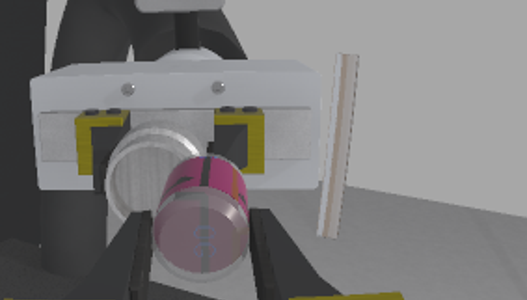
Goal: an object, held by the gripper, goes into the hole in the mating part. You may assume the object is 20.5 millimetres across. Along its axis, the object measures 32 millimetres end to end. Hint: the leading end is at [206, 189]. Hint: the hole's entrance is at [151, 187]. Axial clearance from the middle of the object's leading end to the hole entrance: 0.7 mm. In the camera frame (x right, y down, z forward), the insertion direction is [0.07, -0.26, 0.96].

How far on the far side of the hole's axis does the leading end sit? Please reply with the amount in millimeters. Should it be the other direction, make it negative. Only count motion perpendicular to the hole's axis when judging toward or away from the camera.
-3.3
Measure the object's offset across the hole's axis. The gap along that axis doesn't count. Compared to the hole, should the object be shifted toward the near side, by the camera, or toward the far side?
Toward the far side, 3.3 mm.
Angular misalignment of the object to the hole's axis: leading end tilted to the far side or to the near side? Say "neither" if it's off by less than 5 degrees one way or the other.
neither
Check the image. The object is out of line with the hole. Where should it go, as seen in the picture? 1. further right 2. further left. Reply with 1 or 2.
2
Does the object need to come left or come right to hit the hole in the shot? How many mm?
Left, 13.7 mm
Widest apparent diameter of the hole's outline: 85 px
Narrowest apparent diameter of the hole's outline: 80 px
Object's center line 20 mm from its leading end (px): [202, 220]
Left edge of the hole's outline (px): [110, 178]
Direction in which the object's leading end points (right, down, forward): [0.09, -0.32, 0.94]
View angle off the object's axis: 21 degrees
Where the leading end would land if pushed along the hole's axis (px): [206, 188]
